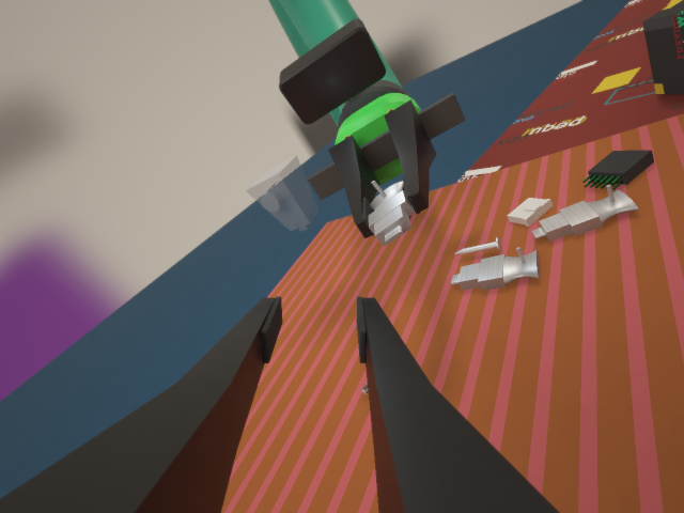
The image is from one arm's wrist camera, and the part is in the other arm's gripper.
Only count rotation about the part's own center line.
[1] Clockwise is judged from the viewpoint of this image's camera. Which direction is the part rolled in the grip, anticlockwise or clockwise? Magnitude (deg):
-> 9° anticlockwise
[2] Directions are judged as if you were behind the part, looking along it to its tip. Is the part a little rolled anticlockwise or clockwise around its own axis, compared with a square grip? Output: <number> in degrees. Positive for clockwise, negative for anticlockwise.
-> 9
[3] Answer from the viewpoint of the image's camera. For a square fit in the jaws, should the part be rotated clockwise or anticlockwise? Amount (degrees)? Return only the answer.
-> 9° clockwise
